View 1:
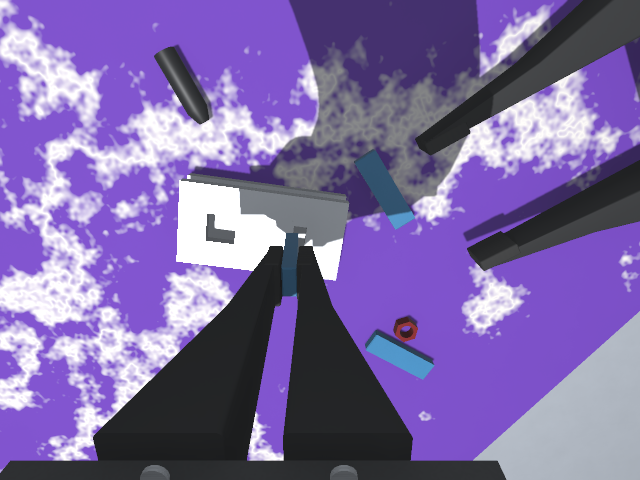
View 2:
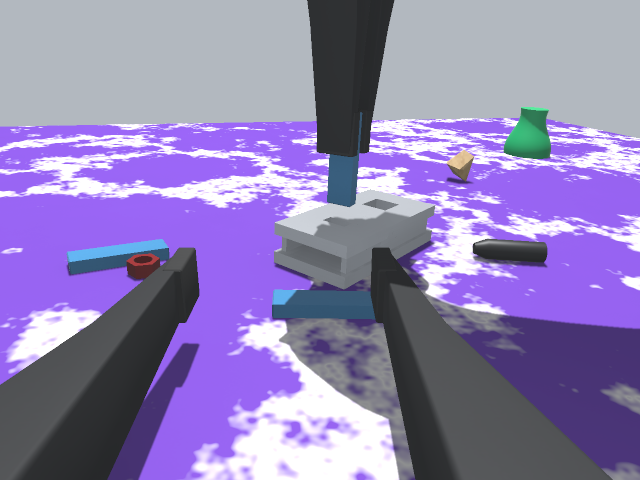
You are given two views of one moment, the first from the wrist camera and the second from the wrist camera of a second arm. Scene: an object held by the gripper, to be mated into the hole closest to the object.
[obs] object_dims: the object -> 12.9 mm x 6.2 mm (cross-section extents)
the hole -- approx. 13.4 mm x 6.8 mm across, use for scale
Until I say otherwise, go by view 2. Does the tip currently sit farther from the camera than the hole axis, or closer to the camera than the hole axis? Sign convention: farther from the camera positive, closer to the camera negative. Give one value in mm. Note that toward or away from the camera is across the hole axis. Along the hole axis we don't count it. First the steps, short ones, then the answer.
View 2: tip at (341, 203), hole at (337, 221)
View 1: tip at (292, 244), hole at (298, 238)
Let g be the gap along the axis, d the offset away from view 2's camera, and s the offset to the right in view 2
s ≈ 1.3 mm
In view 2 it looks 9.1 mm out along the axis: 0.94 g + 0.33 d = 9.1
In view 1 it looks -3.1 mm across the axis (right is positive): -0.87 d - 0.5 s = -3.1
Solving: g = 8.7 mm, d = 2.8 mm
Answer: 2.8
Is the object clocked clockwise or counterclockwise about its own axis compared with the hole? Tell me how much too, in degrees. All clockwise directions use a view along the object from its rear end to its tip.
Counterclockwise, 8°
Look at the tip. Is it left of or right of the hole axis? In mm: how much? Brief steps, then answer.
Tip at (341, 203), hole at (337, 221)
Gap along the axis ≈ 8.6 mm
Pushed straight in, it lands at (340, 220)
Its miss has a component of 2.6 px right
Scale that way ≈ 1.99 px/mm
Offset = 2.6 / 1.99 = 1.3 mm
Answer: Right, 1.3 mm
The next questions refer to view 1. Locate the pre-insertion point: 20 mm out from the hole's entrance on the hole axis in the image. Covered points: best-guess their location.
(298, 252)
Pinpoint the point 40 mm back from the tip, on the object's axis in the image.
(289, 277)
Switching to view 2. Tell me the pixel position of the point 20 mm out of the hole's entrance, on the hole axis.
(339, 182)
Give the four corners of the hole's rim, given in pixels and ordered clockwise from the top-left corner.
(322, 220), (330, 217), (352, 223), (344, 226)
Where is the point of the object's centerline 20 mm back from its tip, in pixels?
(343, 164)
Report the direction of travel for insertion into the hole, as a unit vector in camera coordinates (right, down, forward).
[-0.05, 0.93, 0.37]
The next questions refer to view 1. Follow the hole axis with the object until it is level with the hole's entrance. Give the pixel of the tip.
(292, 239)
